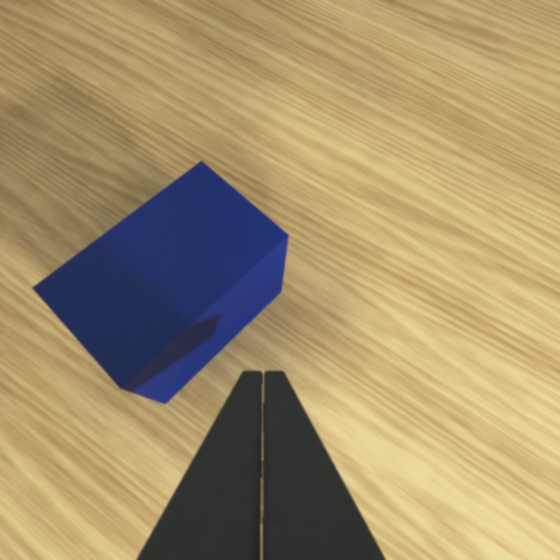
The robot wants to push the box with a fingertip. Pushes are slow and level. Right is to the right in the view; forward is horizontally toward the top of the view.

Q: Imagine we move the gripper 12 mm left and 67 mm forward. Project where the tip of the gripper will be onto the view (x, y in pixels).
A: (232, 192)

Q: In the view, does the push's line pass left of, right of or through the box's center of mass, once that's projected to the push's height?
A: Right of it

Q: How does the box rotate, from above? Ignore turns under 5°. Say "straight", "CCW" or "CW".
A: CCW

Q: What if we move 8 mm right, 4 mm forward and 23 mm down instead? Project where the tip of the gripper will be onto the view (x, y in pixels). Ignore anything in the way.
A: (284, 384)

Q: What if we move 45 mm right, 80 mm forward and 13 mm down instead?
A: (376, 189)
